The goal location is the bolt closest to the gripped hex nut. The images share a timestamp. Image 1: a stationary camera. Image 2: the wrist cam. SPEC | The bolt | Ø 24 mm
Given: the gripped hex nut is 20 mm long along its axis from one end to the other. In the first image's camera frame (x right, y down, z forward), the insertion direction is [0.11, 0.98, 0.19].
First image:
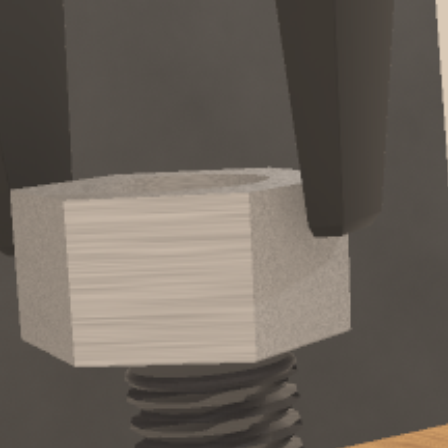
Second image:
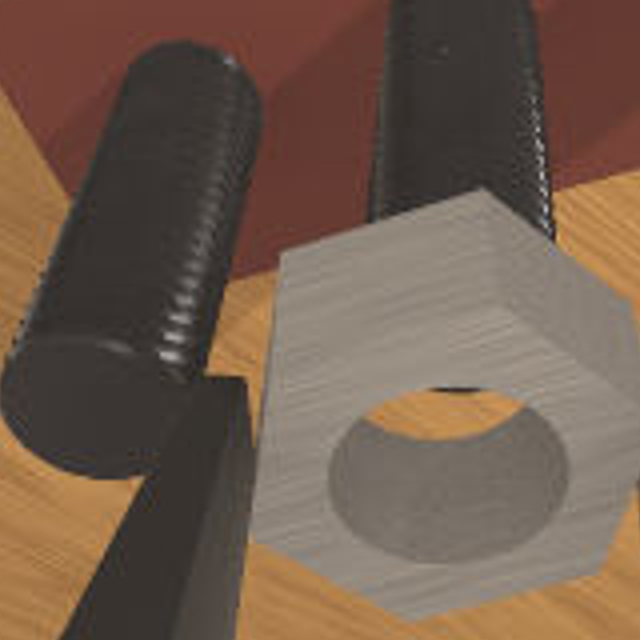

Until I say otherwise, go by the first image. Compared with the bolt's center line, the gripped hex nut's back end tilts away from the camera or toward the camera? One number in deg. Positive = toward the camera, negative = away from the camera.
1.4
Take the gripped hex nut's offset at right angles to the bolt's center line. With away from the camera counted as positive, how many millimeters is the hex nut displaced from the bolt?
-1 mm
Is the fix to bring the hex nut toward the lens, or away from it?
Away from the lens, 1 mm.
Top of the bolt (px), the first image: (209, 360)
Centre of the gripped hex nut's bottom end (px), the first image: (183, 336)
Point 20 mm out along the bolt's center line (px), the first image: (193, 212)
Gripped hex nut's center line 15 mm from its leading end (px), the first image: (177, 223)
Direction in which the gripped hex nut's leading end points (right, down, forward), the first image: [0.06, 0.98, 0.21]
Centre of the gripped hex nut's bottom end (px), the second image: (440, 357)
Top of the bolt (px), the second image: (459, 319)
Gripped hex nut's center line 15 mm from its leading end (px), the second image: (446, 446)
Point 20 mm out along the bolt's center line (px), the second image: (459, 435)
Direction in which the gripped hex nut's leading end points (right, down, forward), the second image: [-0.07, -0.69, 0.72]
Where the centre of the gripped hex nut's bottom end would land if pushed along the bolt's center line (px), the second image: (440, 336)
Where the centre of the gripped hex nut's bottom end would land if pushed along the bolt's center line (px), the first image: (186, 364)
